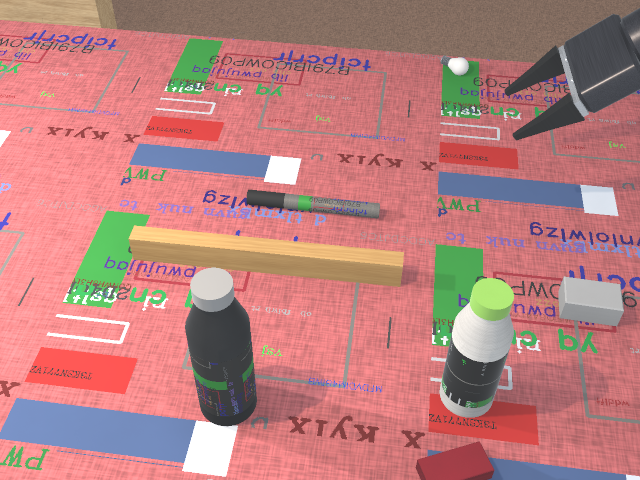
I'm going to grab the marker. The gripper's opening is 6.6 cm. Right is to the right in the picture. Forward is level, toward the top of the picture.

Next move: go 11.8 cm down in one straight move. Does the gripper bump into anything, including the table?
Yes.
